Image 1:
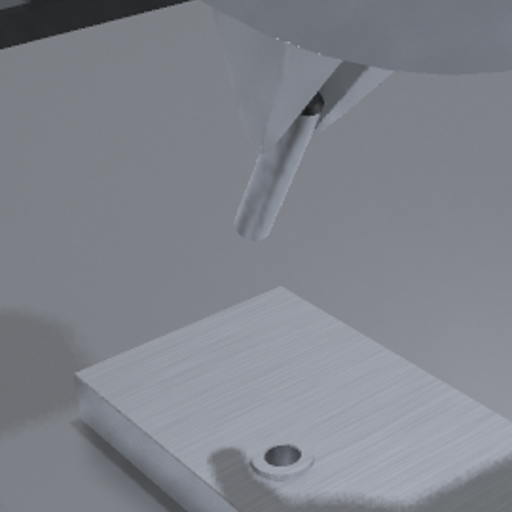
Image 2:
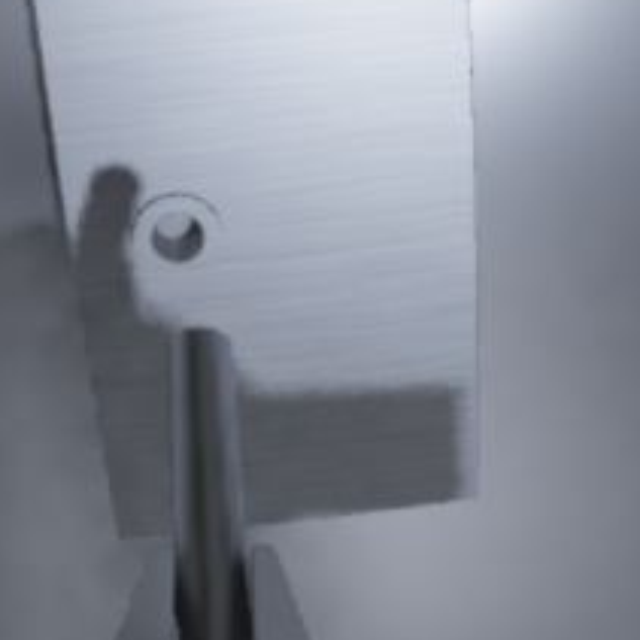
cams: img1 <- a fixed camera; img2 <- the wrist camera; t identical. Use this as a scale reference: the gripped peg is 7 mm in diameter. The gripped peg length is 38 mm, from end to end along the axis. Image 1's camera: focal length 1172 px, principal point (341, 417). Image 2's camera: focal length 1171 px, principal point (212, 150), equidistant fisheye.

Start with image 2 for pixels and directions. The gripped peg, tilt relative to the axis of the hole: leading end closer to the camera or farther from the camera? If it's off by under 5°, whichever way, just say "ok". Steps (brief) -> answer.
If it were straight, the gripped peg would be seen about 28° from end-on
It's seen about 61° from end-on
Its tail end leans 61 - 28 = 33° farther from the camera, so its leading end points closer to the camera
Answer: Closer
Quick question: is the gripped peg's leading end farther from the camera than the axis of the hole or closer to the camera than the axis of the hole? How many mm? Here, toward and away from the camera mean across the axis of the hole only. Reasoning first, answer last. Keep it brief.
Image 2: leading end at (198, 336), hole at (177, 238)
Image 1: leading end at (251, 228), hole at (282, 454)
Let g be the gap along the axis, d the offset away from image 2's camera, and s the offset to the right in image 2
s ≈ 2.3 mm
In image 2 it looks 10.5 mm out along the axis: 0.39 g + 0.92 d - 0.02 s = 10.5
In image 1 it looks 43.3 mm out along the axis: 0.8 g - 0.52 d + 0.3 s = 43.3
Solving: g = 47.6 mm, d = -8.7 mm
Answer: Closer, 8.7 mm
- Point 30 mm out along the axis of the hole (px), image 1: (271, 330)
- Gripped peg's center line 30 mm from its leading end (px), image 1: (292, 127)
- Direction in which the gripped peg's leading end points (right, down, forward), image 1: [-0.29, 0.43, 0.85]
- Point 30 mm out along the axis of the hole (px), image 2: (179, 332)
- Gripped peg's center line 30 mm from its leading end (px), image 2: (212, 609)
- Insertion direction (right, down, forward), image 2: [-0.03, -0.32, 0.95]
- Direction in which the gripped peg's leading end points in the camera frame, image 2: [-0.05, -0.79, 0.61]
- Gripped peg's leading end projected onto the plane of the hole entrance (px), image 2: (192, 182)
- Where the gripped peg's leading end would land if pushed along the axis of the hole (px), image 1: (269, 431)
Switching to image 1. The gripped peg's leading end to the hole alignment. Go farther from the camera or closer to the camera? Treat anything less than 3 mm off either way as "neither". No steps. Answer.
Closer
